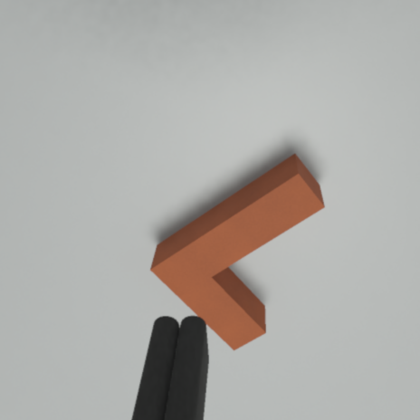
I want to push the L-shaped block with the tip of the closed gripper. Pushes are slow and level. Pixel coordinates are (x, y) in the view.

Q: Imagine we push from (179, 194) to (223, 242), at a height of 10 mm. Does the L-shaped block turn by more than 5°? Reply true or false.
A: false
